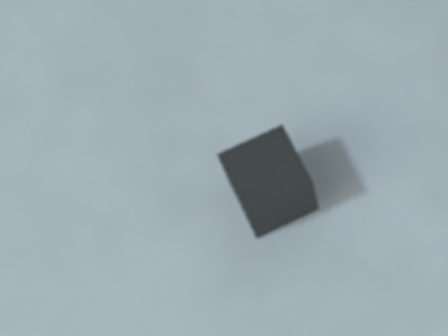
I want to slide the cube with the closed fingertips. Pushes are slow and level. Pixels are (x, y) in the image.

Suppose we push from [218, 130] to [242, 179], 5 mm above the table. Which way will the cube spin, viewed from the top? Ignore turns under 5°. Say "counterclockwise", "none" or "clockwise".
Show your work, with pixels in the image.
In the image, it goes mostly down.
The center of mass is at [269, 182]. Projected to the push's height, it's at [271, 190].
The push's line passes left of the center of mass.
Pushing down, left of the center of mass, turns it counterclockwise.
Answer: counterclockwise
